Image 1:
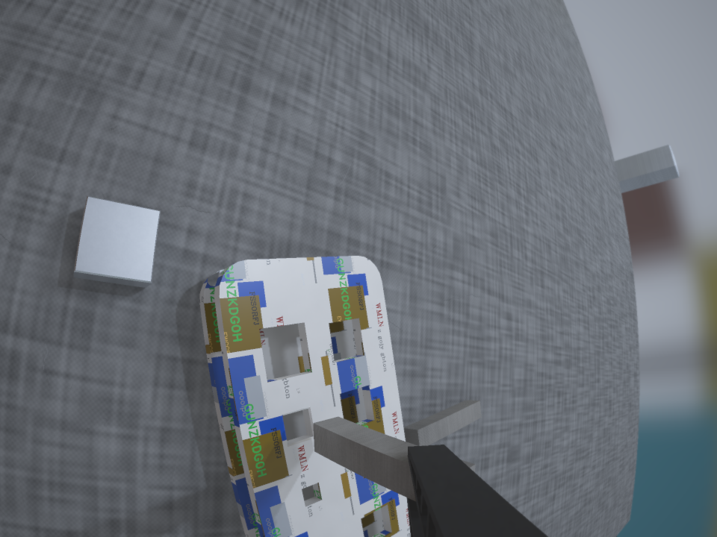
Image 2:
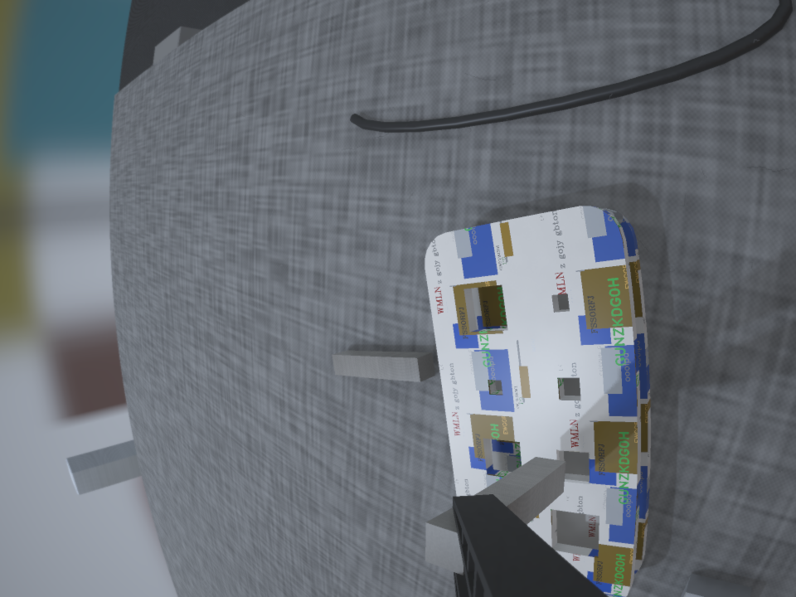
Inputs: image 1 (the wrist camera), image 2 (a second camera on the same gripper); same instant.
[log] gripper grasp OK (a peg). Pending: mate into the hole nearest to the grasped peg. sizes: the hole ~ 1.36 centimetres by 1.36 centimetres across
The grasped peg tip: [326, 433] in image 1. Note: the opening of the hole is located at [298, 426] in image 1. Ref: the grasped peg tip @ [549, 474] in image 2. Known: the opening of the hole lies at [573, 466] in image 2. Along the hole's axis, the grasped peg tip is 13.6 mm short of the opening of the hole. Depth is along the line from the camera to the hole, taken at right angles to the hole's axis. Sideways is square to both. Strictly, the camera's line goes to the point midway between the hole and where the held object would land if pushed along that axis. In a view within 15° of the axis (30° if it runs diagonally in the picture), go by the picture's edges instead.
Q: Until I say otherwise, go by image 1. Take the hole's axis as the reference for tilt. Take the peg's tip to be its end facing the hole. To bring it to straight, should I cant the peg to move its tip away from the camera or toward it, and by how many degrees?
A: Tip away from the camera, 4°

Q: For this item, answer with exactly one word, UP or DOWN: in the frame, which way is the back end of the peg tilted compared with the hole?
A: DOWN

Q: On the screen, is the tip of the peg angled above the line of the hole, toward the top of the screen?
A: Yes

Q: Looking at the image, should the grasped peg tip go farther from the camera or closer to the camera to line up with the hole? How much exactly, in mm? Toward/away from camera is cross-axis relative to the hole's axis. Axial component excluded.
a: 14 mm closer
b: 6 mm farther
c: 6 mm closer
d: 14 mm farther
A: c

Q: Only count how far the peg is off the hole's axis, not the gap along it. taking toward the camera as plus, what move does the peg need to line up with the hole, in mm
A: +6 mm
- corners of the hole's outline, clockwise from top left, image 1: [283, 415], [309, 408], [313, 436], [288, 444]
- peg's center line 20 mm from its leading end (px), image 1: [357, 447]
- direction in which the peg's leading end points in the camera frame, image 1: [-0.65, 0.03, 0.76]
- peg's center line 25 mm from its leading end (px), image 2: [520, 496]
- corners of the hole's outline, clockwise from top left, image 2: [558, 451], [588, 453], [588, 482], [559, 479]
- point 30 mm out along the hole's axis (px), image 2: [544, 502]
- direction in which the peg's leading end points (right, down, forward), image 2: [0.67, 0.01, 0.74]
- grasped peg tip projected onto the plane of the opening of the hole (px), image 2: [562, 460]
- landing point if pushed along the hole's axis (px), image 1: [309, 429]
